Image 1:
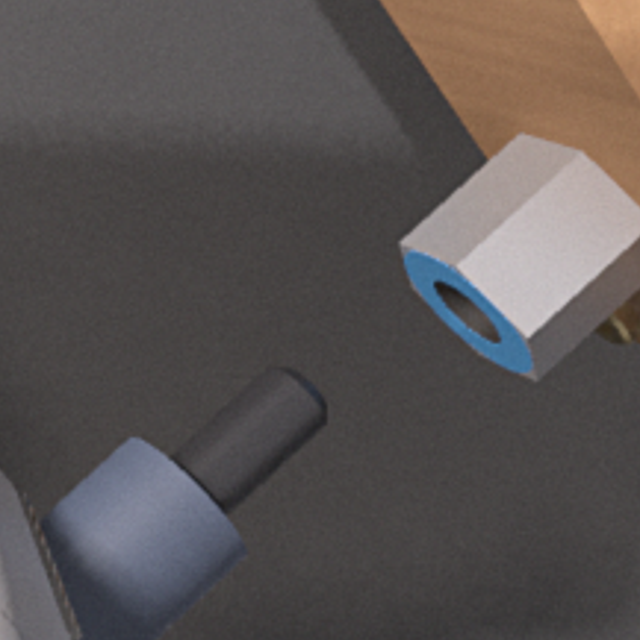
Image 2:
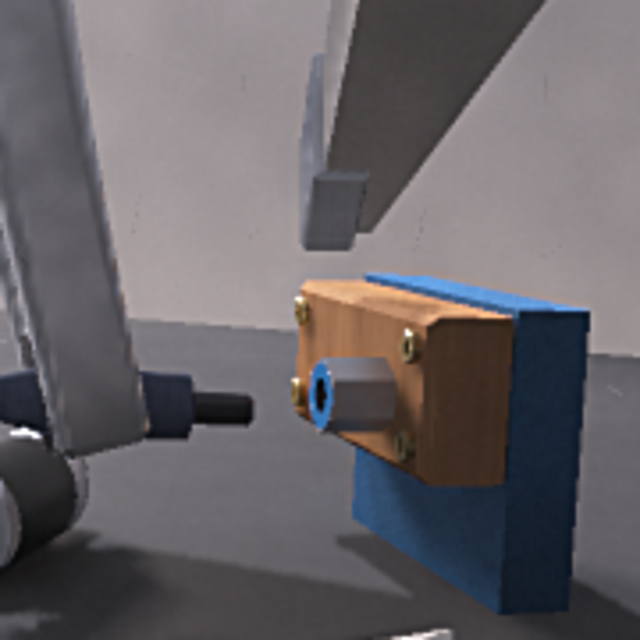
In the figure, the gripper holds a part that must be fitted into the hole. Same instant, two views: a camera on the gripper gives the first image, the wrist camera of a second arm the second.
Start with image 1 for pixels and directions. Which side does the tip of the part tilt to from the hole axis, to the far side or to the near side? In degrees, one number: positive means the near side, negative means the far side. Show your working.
If it were straight, the part would be seen about 79° from end-on
It's seen about 76° from end-on
Its tail end leans 79 - 76 = 3° to the near side, so its tip points to the far side
Final answer: -3
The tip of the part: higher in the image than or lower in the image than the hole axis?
higher
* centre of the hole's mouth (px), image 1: (467, 312)
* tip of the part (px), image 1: (305, 387)
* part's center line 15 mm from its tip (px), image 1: (144, 536)
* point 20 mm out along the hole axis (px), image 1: (246, 513)
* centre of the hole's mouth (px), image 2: (320, 395)
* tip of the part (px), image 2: (251, 410)
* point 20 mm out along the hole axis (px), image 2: (202, 395)
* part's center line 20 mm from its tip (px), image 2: (132, 404)
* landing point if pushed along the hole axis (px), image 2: (315, 410)
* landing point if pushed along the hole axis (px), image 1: (425, 278)
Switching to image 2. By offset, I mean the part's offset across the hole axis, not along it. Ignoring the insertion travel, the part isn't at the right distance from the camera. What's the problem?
It's too far from the camera.
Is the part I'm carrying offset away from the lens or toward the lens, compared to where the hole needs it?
It's offset away from the lens.
